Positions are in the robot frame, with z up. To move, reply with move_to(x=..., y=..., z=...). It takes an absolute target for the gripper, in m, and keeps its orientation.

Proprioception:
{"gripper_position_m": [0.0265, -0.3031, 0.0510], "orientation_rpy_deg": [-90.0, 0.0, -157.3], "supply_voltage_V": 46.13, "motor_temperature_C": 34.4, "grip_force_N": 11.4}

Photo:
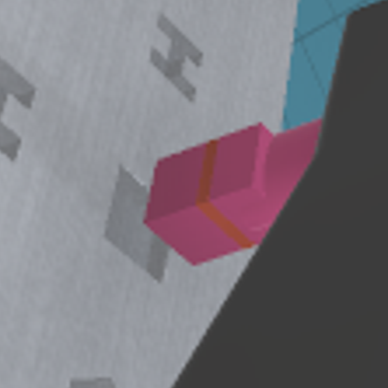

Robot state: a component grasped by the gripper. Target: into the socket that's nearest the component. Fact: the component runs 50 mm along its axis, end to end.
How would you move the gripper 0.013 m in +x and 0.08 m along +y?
move_to(x=0.0395, y=-0.2231, z=0.0510)
